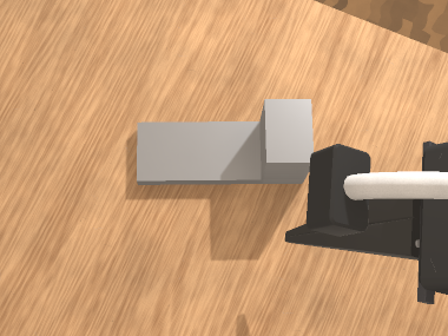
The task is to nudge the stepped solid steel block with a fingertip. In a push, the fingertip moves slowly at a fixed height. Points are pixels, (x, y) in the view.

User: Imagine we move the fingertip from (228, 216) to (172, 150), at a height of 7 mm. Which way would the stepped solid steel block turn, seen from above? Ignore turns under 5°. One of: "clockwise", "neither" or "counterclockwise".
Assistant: clockwise
